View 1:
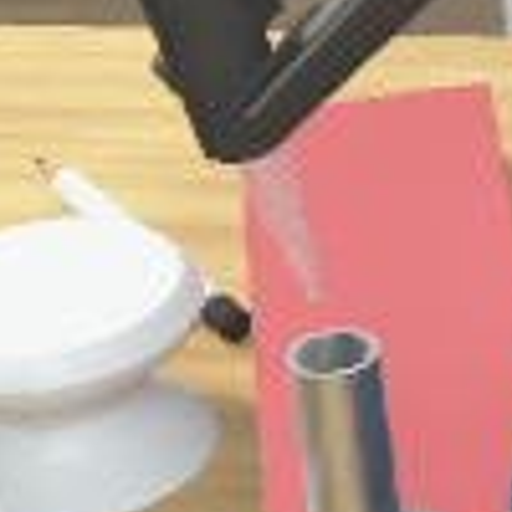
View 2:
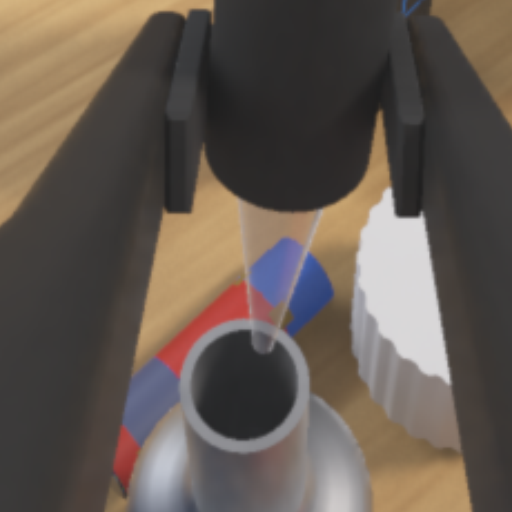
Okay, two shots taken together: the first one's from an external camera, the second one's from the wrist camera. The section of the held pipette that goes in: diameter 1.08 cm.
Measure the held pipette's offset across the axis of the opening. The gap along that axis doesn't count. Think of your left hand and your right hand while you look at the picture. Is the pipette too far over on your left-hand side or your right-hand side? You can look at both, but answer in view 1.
It's too far over on the left-hand side.
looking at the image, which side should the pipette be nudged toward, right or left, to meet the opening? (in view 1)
right
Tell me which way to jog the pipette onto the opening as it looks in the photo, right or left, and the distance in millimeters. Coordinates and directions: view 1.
Right, 1 millimeter
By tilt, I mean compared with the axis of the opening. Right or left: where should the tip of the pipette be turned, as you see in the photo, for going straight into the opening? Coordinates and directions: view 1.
left
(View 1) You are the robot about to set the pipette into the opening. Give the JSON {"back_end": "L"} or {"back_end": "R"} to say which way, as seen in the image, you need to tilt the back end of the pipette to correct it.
{"back_end": "R"}
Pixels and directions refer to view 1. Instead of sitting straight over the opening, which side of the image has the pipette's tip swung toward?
Right
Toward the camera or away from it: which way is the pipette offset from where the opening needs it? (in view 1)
Away
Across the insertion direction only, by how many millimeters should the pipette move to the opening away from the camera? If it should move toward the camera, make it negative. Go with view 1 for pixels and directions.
-2 mm
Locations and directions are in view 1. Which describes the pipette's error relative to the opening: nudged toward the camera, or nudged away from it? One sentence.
It's nudged away from the camera.
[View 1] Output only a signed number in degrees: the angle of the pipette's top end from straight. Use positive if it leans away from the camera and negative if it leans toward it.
-2
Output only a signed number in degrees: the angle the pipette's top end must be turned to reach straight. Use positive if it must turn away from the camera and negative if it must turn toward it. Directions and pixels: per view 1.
2
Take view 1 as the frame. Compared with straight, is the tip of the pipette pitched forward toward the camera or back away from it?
The tip is pitched back away from the camera.
